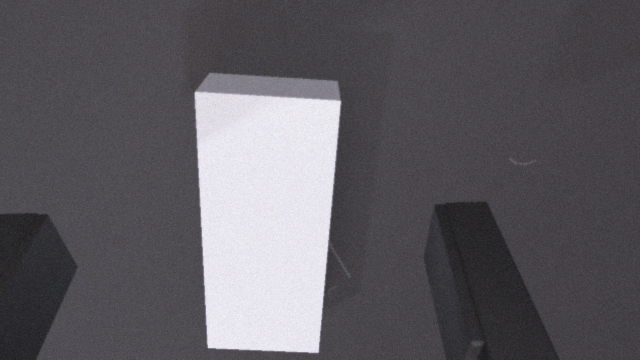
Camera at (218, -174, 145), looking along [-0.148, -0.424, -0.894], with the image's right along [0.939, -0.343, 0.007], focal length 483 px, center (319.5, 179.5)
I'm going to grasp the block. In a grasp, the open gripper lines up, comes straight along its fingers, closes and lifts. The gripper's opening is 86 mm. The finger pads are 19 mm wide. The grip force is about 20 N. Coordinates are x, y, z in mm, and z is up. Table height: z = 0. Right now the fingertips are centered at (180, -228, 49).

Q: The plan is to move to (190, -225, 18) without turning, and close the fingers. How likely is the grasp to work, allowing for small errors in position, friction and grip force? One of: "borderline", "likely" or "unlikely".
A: borderline

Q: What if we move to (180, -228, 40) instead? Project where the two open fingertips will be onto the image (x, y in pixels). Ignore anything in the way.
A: (81, 220) and (420, 211)
